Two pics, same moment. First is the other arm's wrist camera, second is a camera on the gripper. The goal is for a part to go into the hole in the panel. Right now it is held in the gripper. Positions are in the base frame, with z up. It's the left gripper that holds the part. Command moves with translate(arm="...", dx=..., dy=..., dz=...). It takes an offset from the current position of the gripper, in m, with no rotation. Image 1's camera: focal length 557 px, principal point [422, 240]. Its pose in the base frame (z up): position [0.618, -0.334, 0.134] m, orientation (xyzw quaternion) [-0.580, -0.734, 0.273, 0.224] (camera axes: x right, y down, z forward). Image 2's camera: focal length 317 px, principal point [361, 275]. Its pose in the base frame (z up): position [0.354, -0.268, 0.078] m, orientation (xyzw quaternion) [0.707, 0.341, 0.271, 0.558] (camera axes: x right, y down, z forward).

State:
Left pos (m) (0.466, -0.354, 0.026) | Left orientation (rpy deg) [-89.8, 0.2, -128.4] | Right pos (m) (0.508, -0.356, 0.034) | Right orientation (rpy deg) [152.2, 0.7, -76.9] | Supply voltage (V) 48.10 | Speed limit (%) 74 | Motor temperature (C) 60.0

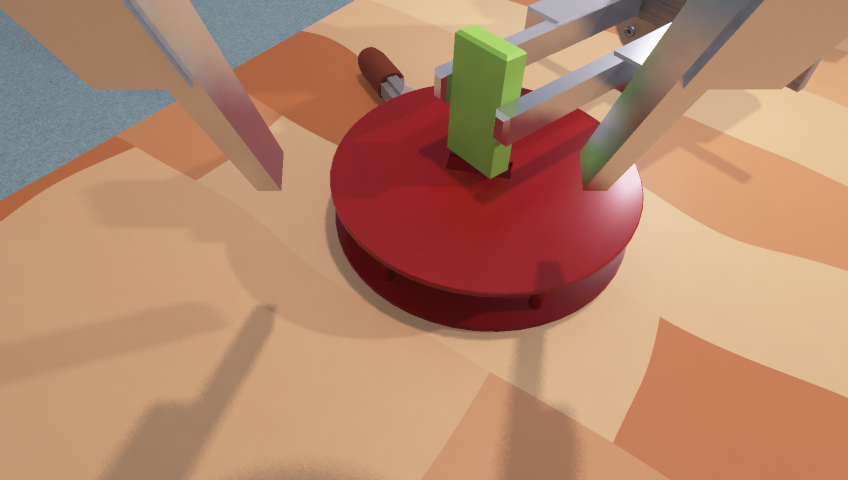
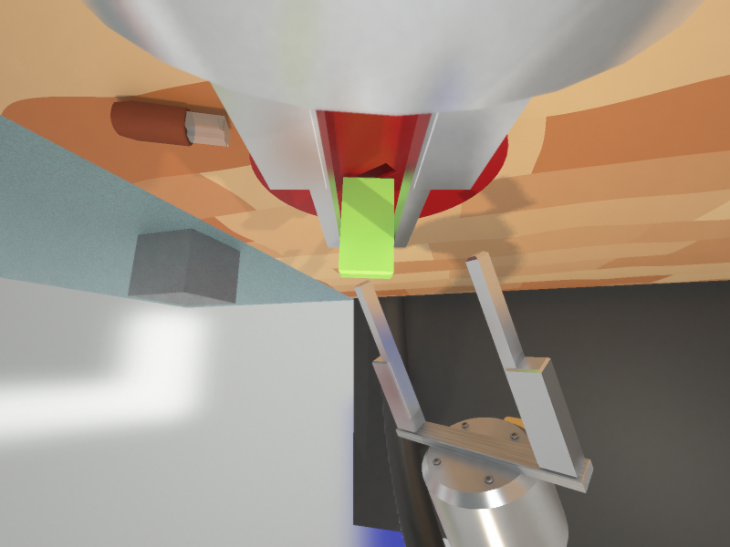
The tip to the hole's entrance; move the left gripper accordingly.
translate(arm="left", dx=0.000, dy=0.001, dz=-0.002)
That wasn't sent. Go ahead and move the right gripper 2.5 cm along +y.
translate(arm="right", dx=0.000, dy=0.025, dz=0.000)
